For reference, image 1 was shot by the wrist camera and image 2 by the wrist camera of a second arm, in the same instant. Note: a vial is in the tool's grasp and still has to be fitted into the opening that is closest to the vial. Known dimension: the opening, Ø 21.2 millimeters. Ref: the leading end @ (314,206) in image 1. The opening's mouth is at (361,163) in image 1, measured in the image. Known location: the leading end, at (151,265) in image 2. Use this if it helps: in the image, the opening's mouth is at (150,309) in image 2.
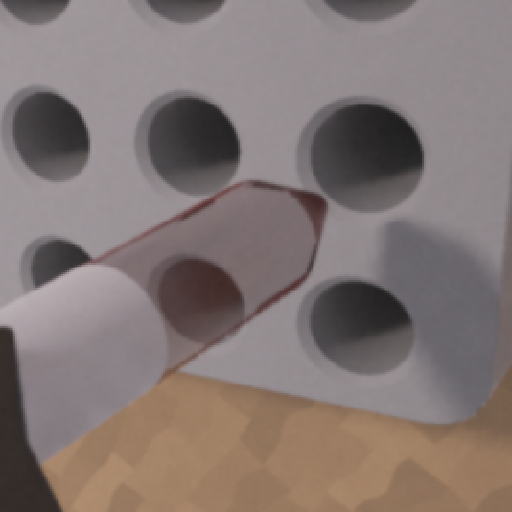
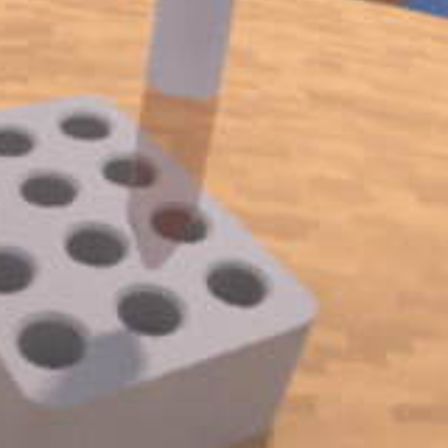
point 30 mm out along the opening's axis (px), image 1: (293,222)
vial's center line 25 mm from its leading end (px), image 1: (238,252)
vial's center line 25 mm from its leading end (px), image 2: (164,194)
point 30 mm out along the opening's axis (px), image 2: (166,235)
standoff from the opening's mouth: 17.6 mm
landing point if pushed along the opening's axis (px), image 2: (142,307)
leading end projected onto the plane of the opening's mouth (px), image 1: (352,172)

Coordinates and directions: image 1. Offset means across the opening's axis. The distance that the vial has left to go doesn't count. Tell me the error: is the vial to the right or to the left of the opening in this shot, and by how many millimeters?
To the left, 1.1 millimeters

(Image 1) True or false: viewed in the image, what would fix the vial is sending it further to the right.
True

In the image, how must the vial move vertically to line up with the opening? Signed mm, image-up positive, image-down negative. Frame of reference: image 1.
+2.3 mm

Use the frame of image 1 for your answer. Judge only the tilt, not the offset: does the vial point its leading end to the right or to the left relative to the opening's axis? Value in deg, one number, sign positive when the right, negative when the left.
6.0

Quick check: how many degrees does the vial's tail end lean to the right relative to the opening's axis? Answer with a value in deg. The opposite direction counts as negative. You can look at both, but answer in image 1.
-6.0

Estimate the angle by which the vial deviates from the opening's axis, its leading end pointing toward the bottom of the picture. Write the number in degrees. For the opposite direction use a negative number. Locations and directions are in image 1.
1.5
